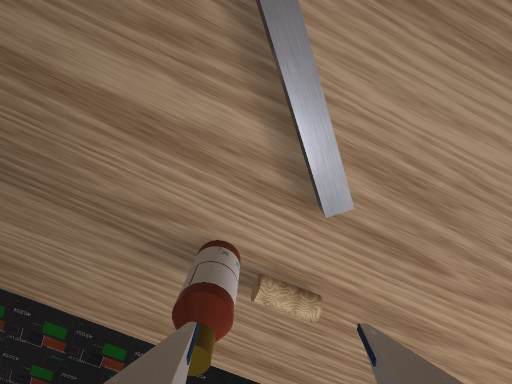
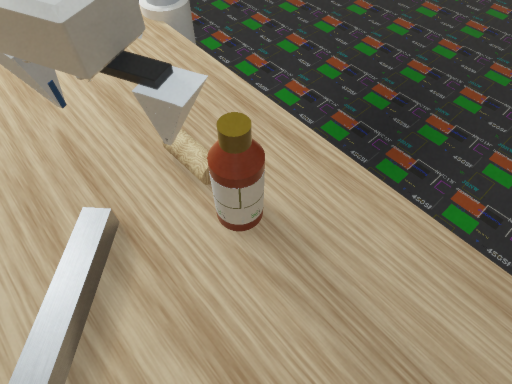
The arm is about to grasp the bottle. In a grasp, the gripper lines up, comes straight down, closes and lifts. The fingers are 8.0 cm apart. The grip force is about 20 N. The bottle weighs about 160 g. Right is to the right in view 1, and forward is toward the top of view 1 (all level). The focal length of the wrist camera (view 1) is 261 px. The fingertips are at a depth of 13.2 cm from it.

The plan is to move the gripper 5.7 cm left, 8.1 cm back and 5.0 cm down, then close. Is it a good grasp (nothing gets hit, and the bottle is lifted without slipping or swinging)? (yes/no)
no

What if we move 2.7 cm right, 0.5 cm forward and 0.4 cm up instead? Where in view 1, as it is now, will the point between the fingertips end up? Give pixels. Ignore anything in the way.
(334, 324)

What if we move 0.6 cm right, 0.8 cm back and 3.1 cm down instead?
(284, 297)

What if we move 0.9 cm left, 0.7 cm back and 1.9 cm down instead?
(260, 310)

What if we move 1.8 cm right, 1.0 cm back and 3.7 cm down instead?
(301, 295)

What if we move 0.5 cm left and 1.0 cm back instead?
(267, 341)

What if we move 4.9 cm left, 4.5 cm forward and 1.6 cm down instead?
(184, 229)

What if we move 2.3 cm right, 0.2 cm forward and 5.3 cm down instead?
(306, 264)

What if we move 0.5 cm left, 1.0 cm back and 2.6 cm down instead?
(265, 305)
